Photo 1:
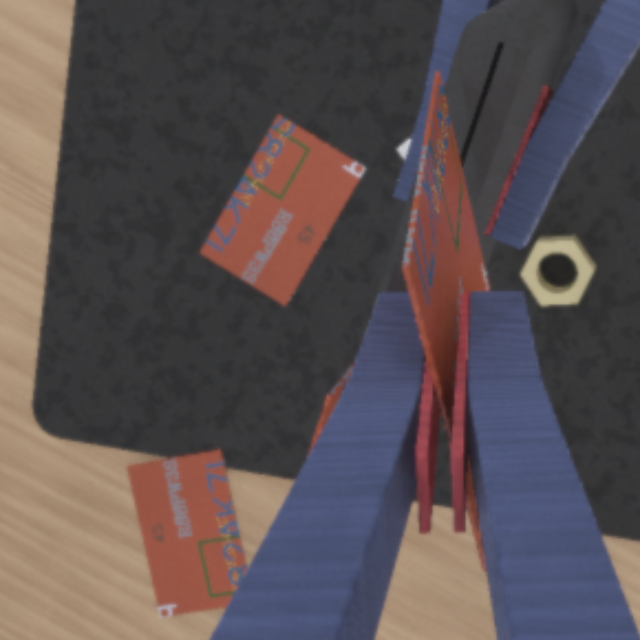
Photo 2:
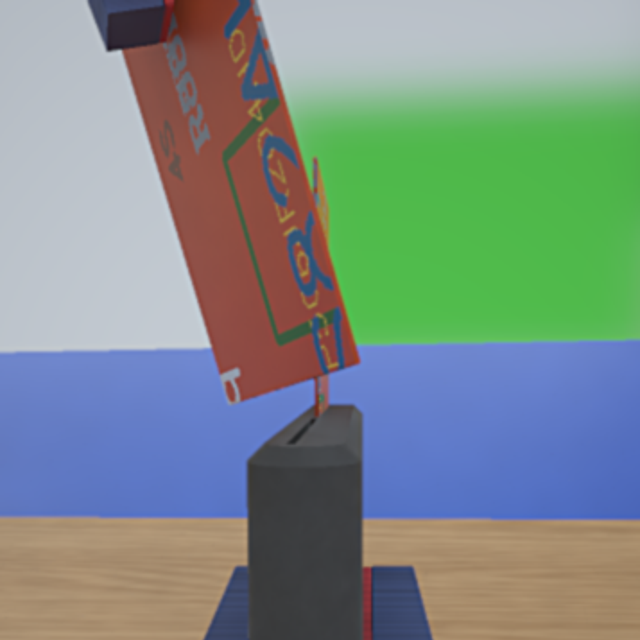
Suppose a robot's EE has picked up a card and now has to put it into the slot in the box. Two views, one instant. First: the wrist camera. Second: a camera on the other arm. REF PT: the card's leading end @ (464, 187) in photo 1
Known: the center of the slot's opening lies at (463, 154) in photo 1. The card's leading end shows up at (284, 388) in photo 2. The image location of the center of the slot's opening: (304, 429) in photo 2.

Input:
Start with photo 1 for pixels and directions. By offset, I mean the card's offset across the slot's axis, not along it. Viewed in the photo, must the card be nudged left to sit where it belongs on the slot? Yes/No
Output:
Yes

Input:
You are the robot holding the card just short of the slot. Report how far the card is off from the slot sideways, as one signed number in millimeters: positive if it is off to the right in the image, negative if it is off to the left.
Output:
+1.9 mm

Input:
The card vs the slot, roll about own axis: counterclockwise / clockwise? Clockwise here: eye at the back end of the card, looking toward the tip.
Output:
counterclockwise

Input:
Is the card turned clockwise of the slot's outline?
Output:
No.

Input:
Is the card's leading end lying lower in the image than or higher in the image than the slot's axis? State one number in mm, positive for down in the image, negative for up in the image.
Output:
5.5

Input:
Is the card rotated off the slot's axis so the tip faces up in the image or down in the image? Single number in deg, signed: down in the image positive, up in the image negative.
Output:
-6

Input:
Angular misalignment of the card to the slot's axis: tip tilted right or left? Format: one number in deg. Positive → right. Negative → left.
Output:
-15

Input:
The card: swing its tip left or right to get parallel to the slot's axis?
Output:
right

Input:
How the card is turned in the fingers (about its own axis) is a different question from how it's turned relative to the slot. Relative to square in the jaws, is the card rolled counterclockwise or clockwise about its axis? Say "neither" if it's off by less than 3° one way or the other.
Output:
counterclockwise
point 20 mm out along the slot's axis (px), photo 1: (435, 180)
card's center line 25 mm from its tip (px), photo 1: (460, 238)
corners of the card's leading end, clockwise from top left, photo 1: (436, 78), (440, 77), (489, 287), (485, 287)
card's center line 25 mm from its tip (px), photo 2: (241, 242)
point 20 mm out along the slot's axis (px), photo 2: (303, 305)
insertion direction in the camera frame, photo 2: [0.00, 1.00, 0.10]
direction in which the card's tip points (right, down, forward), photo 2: [0.28, 0.96, 0.08]
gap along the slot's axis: 6.6 mm
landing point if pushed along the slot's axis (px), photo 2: (284, 427)
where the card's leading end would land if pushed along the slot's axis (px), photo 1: (472, 178)
